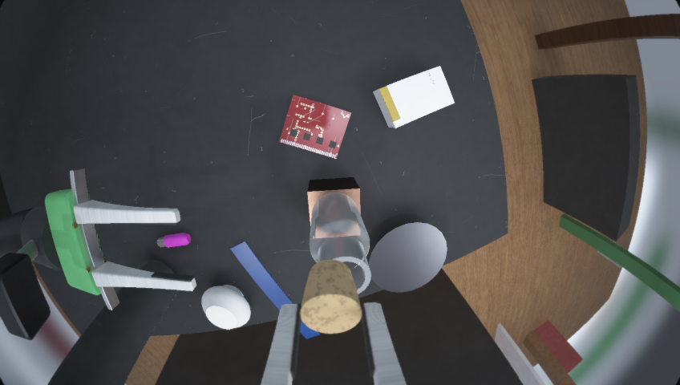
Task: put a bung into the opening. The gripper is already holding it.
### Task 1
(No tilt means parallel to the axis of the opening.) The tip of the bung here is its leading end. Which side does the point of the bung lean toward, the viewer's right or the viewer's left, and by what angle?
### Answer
The viewer's right, 2.0°

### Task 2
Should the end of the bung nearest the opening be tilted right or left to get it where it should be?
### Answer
left

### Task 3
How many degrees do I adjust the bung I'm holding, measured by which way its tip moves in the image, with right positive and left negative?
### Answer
-2.0°

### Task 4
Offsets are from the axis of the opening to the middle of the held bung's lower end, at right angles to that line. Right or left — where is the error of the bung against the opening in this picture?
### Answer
Left

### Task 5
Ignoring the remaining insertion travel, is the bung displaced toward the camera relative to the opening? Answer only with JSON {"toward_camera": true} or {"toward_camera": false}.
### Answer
{"toward_camera": true}

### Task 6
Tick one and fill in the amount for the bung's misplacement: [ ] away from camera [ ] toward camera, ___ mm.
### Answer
Toward camera, 16.0 mm

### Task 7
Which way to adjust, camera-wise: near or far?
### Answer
Far.
